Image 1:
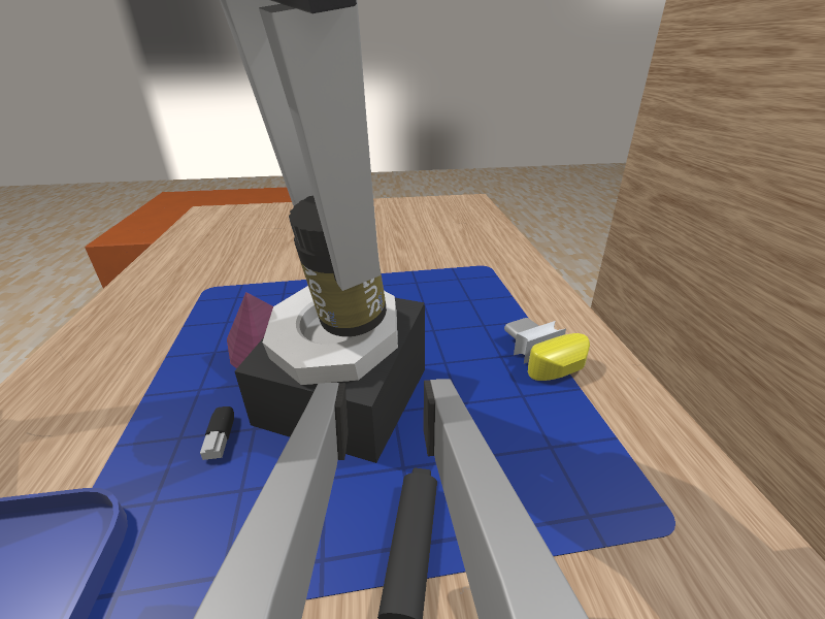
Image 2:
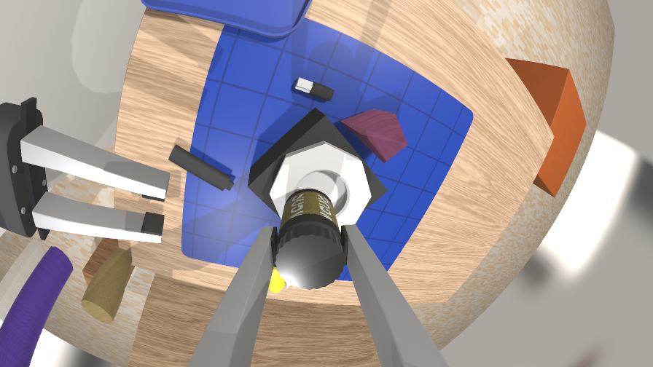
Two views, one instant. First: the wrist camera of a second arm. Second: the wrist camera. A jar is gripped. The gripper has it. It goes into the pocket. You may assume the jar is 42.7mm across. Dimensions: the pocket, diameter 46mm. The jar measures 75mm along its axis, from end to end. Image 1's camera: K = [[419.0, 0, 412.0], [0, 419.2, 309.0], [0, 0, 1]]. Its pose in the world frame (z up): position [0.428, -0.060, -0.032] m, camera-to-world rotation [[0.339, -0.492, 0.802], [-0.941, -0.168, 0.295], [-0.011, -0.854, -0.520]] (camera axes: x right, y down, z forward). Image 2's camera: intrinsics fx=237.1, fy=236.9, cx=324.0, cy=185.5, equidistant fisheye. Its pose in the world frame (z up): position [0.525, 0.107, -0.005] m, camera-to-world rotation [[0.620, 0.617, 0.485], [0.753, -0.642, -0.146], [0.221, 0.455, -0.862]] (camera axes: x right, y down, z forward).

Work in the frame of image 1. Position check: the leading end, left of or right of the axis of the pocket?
Right
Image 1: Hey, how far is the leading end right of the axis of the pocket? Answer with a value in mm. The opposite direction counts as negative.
12.6
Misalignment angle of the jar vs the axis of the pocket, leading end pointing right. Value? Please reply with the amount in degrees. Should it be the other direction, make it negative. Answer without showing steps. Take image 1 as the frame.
1.3
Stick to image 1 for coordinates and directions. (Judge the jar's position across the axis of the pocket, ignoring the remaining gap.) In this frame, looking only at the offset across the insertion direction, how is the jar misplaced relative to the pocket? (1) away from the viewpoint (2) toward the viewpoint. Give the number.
2
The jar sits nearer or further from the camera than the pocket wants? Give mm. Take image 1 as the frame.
Nearer, 9.4 mm.
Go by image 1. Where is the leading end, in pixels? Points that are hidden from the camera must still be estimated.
(353, 314)
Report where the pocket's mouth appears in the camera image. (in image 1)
(333, 317)
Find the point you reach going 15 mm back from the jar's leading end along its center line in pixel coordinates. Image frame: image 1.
(349, 296)
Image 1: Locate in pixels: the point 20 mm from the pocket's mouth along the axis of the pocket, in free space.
(327, 293)
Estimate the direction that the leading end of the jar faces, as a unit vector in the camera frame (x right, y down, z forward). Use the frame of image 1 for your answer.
[0.08, 0.72, 0.69]
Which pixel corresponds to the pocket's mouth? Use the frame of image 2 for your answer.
(322, 197)
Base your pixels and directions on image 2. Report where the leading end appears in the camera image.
(308, 211)
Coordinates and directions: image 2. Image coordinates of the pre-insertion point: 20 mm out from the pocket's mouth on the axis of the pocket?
(324, 206)
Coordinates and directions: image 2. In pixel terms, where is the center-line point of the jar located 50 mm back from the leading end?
(309, 241)
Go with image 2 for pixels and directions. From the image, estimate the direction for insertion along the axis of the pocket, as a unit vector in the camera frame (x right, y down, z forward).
[-0.11, -0.34, 0.93]
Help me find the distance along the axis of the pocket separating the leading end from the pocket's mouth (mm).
6.4 mm
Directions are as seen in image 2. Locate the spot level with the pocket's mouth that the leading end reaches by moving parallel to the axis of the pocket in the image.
(308, 208)
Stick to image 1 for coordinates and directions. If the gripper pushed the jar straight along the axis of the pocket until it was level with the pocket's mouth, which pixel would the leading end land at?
(355, 321)
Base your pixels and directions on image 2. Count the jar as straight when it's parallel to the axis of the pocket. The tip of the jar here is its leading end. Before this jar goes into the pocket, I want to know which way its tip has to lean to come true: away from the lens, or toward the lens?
Toward the lens
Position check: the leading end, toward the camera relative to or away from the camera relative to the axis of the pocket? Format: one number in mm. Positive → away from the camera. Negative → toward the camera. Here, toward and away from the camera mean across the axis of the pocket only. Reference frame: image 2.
7.9
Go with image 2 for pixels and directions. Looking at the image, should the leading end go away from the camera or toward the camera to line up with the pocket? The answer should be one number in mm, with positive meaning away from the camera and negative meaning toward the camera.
-7.9
